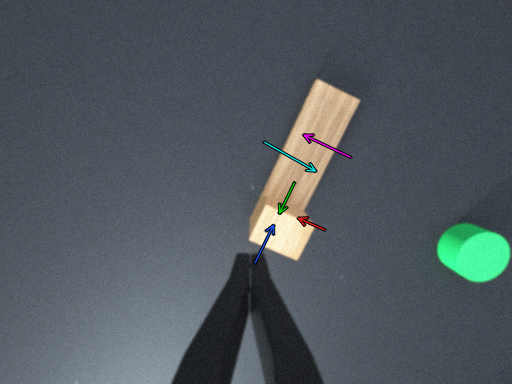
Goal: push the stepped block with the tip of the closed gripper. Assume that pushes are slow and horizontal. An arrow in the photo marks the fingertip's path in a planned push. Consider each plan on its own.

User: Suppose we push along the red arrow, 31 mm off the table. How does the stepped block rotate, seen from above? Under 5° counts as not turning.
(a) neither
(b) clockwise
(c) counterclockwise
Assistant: b

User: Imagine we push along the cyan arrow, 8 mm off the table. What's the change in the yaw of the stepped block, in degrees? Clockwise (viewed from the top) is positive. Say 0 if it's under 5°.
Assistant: 43

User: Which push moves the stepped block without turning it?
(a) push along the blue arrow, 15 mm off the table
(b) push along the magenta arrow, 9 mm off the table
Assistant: (a)
